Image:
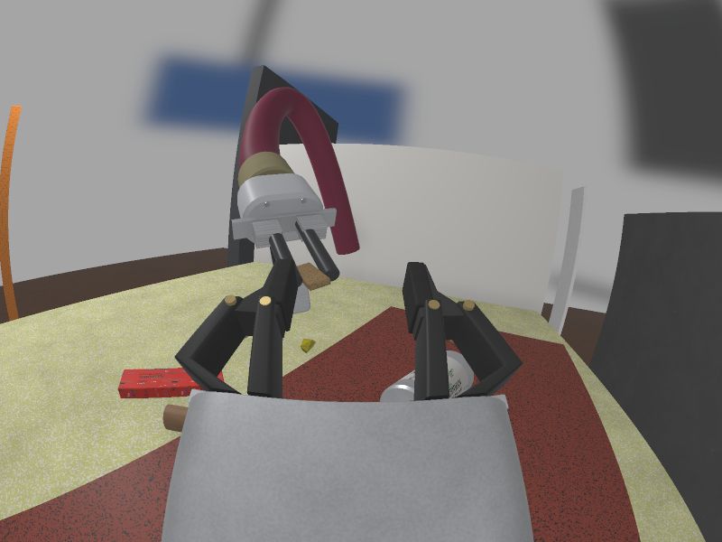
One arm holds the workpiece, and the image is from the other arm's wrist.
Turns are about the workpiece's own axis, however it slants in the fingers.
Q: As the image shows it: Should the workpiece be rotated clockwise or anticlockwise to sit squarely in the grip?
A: Clockwise
